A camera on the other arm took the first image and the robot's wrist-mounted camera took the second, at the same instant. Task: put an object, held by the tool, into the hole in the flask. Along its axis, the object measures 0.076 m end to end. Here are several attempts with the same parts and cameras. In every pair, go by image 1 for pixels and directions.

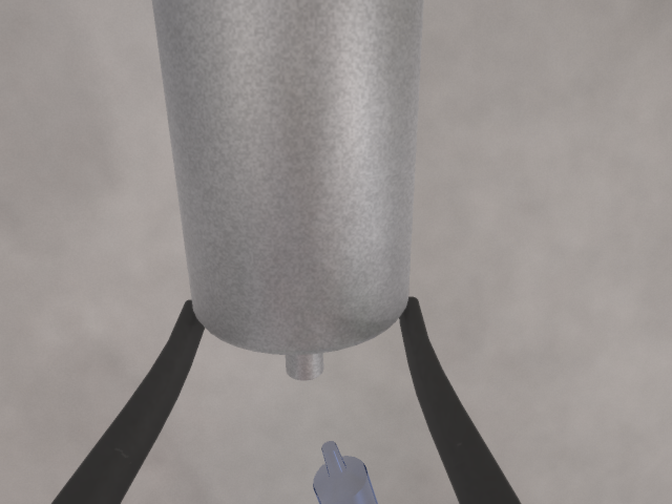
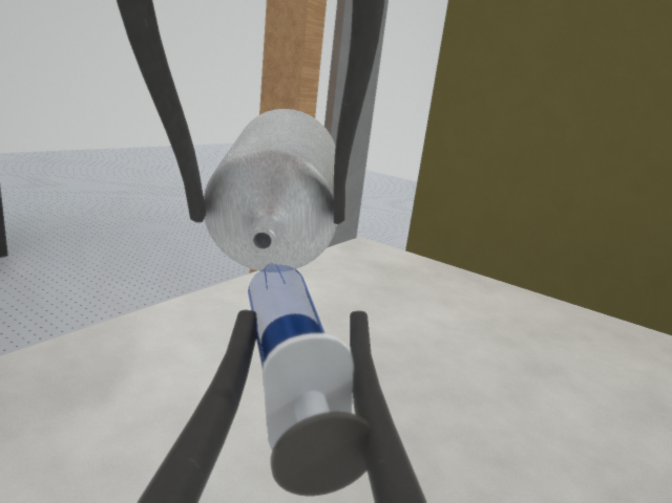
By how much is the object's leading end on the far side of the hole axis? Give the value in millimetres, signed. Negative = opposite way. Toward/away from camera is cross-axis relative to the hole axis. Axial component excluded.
-2.7

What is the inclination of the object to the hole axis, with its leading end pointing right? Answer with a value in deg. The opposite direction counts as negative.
-15

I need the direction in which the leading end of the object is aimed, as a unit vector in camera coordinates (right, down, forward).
[-0.26, -0.89, -0.37]

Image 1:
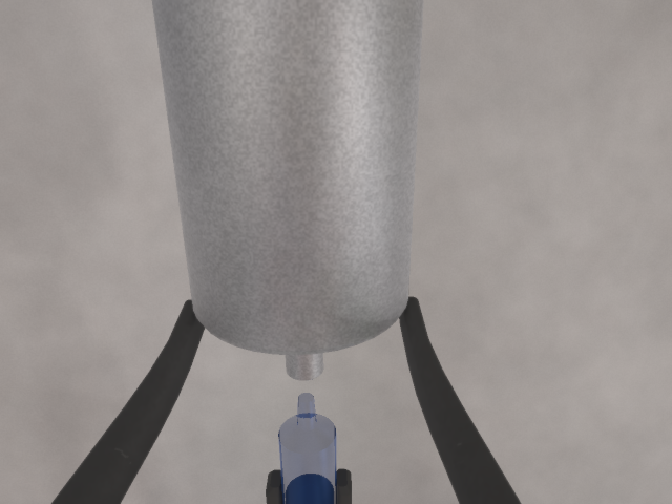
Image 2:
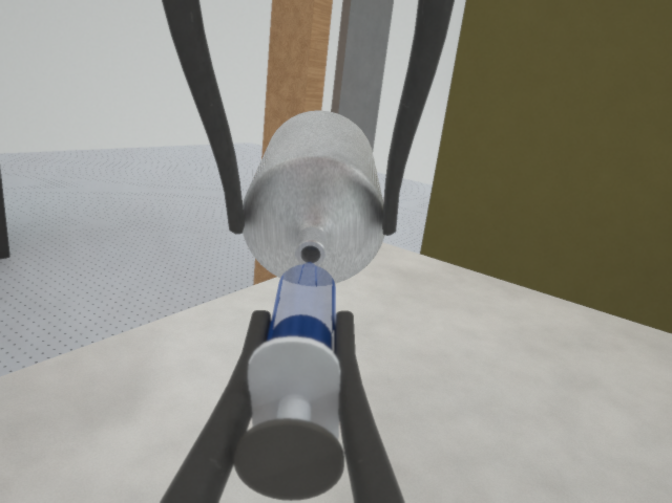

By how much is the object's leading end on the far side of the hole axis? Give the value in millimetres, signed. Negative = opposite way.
0.0

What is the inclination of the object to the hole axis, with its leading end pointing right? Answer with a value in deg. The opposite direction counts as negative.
0

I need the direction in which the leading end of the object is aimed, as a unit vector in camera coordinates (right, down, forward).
[-0.01, -0.93, -0.38]

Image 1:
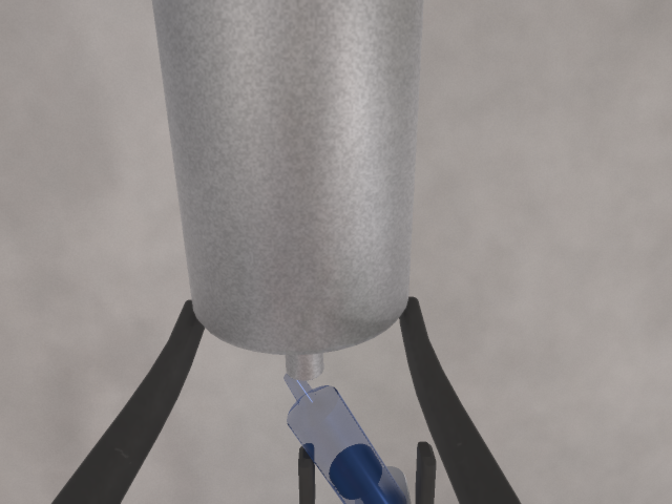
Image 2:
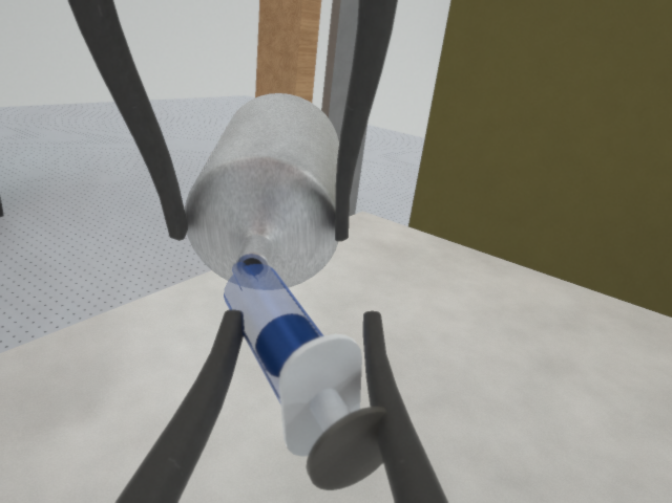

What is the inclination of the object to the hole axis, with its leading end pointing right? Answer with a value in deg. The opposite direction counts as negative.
-27

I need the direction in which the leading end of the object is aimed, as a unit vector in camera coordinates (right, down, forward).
[-0.47, -0.82, -0.32]

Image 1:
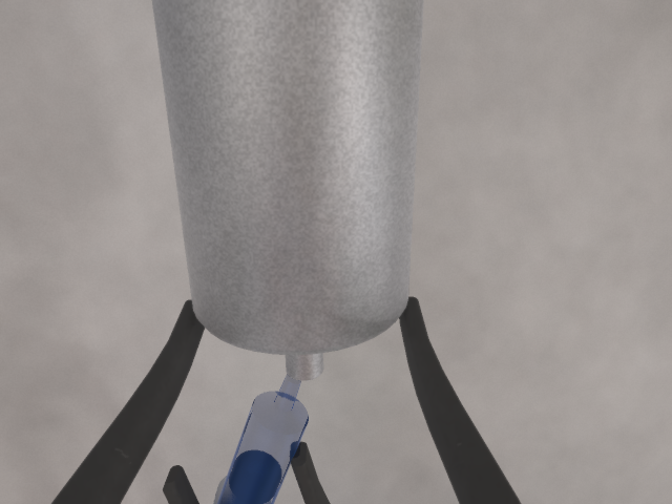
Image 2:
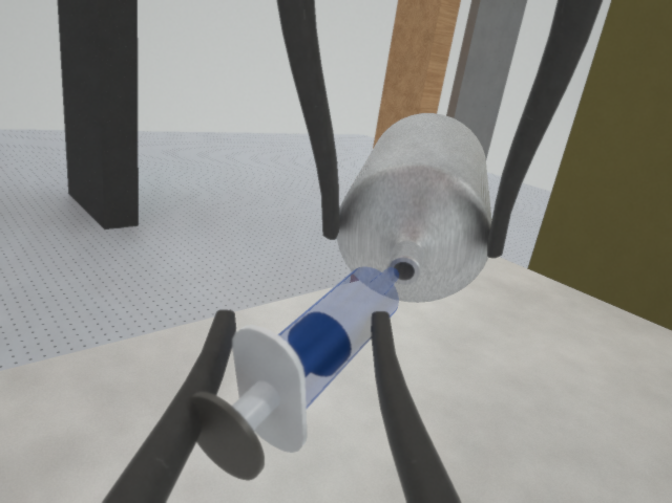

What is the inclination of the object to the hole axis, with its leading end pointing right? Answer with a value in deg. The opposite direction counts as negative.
20

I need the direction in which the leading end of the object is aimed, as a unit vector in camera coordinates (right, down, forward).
[0.33, -0.87, -0.37]

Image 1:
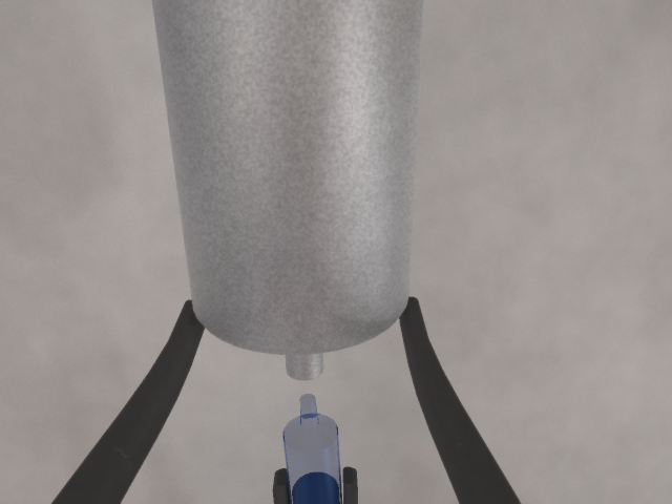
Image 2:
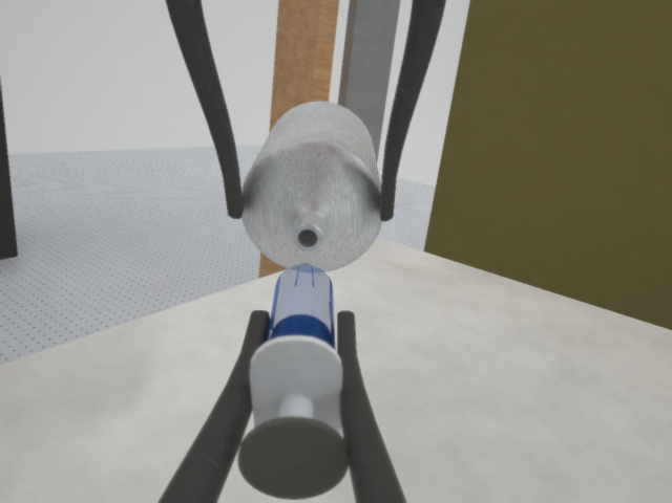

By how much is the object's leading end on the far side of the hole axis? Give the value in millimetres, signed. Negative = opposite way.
4.6

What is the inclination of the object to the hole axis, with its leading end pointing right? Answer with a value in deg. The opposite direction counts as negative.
-2

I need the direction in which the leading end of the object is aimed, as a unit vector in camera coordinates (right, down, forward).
[-0.05, -0.93, -0.37]
